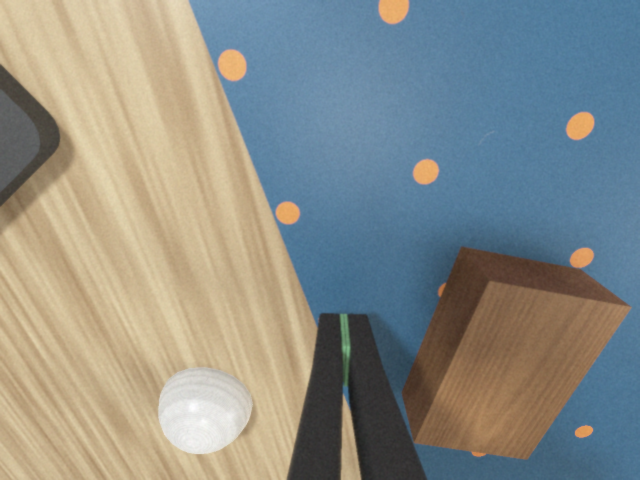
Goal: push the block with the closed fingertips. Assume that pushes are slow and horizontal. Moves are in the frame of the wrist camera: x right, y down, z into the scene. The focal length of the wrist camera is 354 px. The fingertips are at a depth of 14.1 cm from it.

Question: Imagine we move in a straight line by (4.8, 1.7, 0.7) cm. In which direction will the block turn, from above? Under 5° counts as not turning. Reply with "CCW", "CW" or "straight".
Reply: CCW
